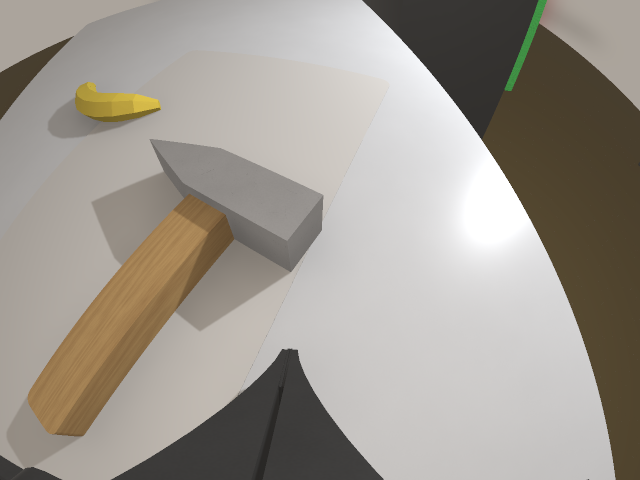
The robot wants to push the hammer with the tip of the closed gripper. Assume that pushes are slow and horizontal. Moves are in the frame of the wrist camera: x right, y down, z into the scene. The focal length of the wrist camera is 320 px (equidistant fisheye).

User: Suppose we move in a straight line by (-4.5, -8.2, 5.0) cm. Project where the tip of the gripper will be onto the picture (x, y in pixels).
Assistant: (223, 193)

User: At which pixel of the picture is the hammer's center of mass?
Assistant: (225, 204)

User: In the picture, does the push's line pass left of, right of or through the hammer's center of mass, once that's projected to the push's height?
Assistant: Through it

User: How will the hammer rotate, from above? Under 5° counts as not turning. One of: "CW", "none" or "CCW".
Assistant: none
